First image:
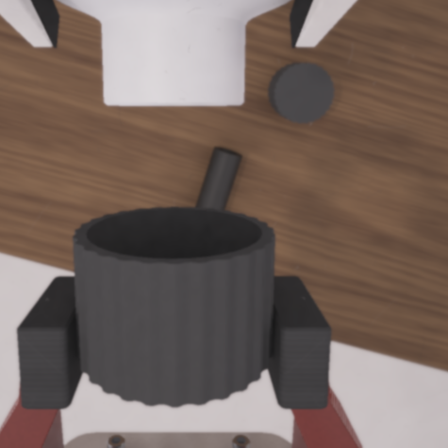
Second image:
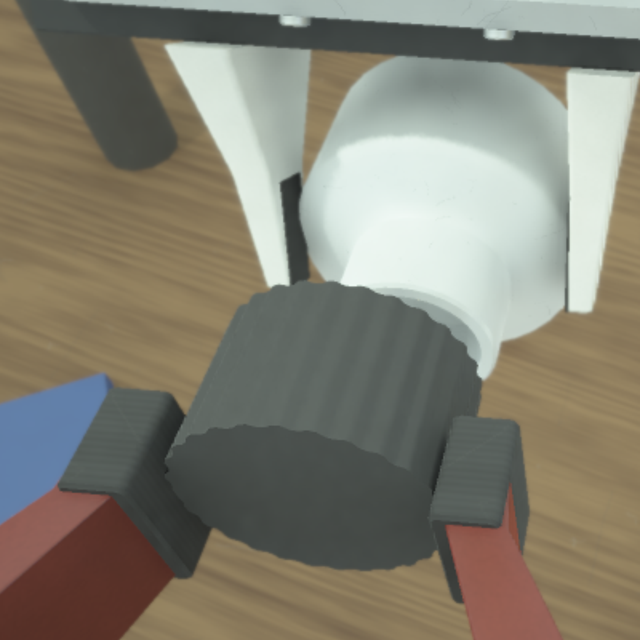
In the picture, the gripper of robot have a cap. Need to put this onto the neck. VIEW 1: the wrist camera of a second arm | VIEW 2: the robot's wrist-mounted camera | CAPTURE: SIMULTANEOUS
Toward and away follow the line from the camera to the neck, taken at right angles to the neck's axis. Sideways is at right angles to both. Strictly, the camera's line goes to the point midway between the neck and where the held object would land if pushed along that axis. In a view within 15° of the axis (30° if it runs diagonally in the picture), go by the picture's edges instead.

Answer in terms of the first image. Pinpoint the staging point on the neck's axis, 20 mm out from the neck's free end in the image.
x=174, y=187

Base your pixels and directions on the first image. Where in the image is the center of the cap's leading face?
x=174, y=229

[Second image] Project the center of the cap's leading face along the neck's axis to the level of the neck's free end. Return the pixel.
x=394, y=261

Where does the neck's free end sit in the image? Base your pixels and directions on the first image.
x=174, y=104

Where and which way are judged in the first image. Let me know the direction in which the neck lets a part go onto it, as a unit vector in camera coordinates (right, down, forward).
[0.00, -0.99, -0.17]

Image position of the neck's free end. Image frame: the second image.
x=412, y=344

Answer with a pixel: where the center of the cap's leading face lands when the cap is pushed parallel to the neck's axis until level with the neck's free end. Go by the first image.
x=174, y=106

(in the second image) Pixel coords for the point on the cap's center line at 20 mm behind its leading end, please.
x=321, y=477

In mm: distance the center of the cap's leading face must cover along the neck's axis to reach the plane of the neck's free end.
24.1 mm

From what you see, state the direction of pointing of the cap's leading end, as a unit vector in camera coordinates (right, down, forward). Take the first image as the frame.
[0.00, -0.99, -0.17]

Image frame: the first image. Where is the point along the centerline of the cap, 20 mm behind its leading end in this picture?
x=175, y=323

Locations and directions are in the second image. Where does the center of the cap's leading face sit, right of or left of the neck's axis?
Left

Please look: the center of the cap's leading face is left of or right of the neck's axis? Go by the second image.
Left

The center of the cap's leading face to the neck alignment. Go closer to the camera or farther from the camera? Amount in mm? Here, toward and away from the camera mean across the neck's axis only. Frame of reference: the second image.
Farther, 21.1 mm

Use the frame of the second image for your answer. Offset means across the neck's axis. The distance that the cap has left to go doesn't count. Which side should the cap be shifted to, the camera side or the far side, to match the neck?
The far side, 21.1 mm.

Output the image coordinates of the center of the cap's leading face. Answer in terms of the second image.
x=358, y=369

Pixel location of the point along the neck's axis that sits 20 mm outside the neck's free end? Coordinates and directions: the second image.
x=386, y=429
